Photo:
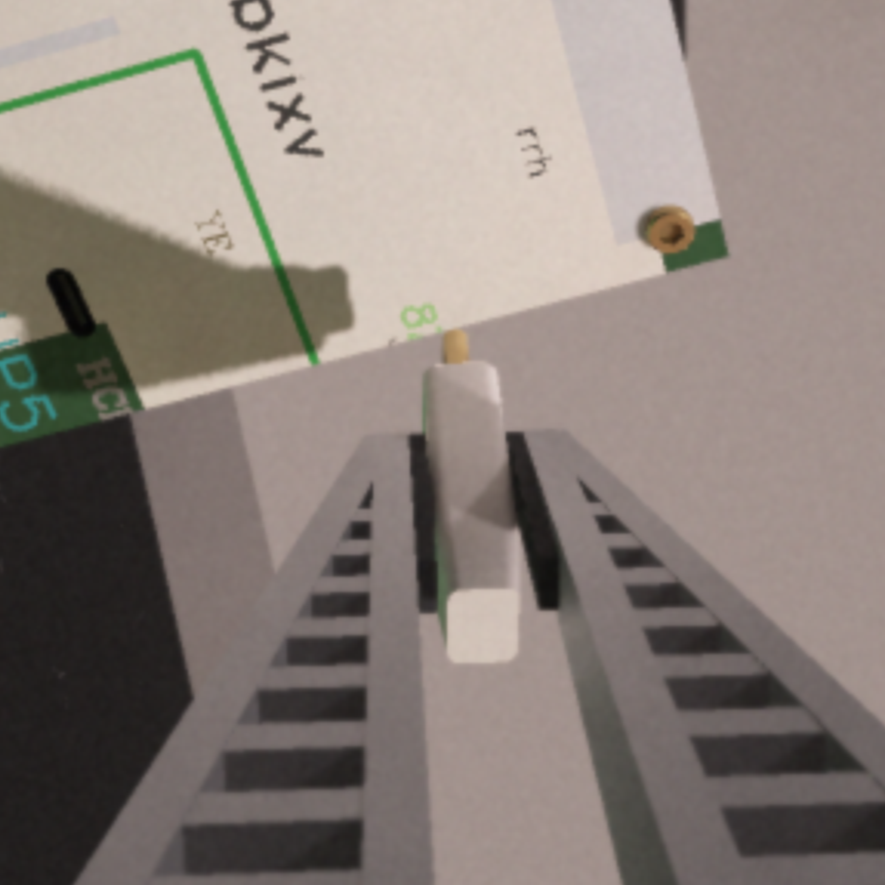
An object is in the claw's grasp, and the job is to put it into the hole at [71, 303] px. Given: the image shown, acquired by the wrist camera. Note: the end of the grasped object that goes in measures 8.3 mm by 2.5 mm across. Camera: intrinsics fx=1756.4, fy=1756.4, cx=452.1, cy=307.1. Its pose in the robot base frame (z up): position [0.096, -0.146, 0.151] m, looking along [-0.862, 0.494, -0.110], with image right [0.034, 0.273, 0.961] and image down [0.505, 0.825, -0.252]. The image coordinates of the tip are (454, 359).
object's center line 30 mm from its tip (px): (476, 569)
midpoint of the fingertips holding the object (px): (465, 453)
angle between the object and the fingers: 26°
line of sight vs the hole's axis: 32°
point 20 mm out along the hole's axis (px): (40, 404)
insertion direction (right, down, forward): [-0.03, -0.51, 0.86]
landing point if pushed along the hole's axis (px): (449, 289)
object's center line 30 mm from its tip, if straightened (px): (466, 541)
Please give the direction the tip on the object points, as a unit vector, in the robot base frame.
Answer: [-0.99, -0.12, 0.00]
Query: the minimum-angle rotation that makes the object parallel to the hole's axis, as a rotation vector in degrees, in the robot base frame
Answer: [0, 0, -7]
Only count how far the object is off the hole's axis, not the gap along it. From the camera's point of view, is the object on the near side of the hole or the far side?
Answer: The near side.
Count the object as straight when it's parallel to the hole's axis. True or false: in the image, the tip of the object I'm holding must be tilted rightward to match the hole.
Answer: True
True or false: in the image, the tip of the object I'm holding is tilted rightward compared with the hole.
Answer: False
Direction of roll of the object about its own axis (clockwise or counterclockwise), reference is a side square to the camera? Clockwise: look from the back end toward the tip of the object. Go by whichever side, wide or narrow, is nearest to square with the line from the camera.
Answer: clockwise
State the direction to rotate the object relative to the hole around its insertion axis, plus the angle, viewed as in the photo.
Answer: counterclockwise, 16°
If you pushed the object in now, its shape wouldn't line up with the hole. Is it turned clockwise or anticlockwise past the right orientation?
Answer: It's turned clockwise past it.
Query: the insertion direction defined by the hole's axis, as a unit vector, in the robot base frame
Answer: [-1.00, 0.00, 0.00]
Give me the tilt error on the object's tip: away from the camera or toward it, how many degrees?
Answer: Toward the camera, 6°
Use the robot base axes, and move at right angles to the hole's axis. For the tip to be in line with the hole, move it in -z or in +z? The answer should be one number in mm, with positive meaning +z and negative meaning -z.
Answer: -40.0
